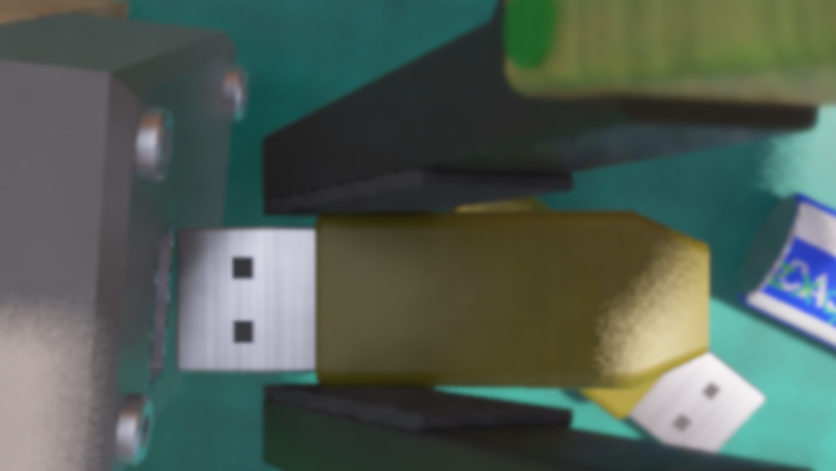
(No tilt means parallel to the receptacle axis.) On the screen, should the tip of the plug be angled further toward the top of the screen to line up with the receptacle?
Yes
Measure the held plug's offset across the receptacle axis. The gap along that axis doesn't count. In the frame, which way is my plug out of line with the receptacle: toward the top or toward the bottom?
top
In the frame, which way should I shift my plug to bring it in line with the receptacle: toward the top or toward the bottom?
bottom
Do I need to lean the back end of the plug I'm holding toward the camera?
No.
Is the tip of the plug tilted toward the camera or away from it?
away
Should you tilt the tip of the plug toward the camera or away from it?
toward
